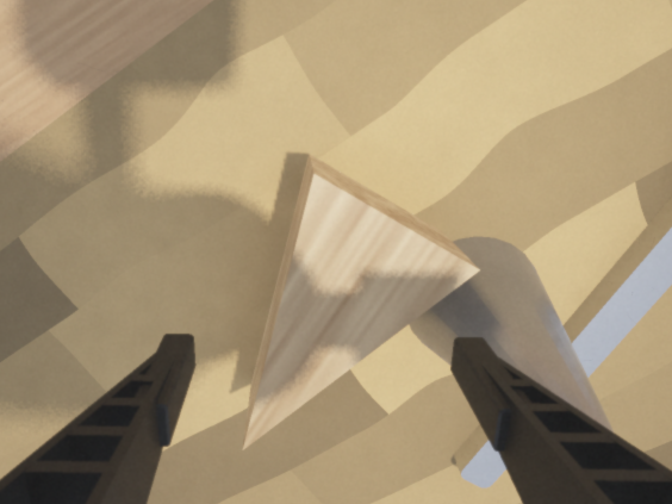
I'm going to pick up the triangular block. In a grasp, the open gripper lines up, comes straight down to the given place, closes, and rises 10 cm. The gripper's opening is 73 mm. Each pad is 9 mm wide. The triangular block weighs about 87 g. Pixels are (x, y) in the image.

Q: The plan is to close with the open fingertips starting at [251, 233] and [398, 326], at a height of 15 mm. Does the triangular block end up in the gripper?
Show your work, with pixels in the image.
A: Way in: clear.
The fingers overlap it by 25 mm from their tips.
Width at the pads: 44 mm
Once gripped, the pads press on it about 15° from head-on.
Weight: about 87 g
Center of mass: [335, 282], 3 mm horizontally from the middle of where it's gripped
The pads can hold that.
Answer: Yes.
